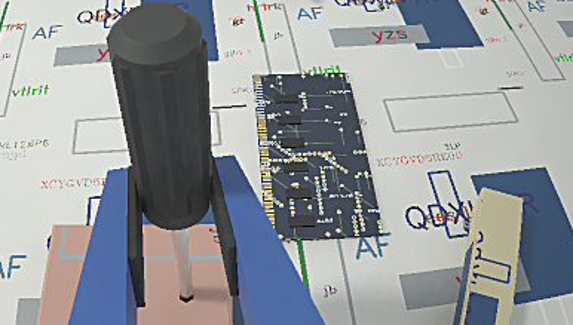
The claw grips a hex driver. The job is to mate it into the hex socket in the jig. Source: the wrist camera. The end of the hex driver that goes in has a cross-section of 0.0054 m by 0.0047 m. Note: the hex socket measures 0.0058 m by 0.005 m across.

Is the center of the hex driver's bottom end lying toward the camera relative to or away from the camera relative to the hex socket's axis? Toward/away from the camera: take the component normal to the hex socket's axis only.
away
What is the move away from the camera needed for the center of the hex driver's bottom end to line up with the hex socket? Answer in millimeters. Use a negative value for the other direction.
-1
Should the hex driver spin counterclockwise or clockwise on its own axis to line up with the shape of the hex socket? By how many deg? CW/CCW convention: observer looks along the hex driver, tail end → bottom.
clockwise, 7 degrees
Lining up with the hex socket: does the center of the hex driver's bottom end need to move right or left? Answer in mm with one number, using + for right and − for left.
0
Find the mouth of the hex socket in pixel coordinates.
(186, 295)
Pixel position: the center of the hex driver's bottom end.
(186, 291)
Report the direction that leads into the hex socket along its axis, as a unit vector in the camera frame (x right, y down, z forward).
[0.09, 0.68, 0.73]
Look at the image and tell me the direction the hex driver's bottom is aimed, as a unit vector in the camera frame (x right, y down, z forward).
[0.09, 0.68, 0.73]
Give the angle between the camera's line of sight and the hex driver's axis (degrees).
26 degrees
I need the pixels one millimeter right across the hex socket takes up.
2.8
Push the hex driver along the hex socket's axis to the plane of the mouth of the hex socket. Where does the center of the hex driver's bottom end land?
(186, 293)
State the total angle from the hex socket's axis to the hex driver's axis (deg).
0 degrees
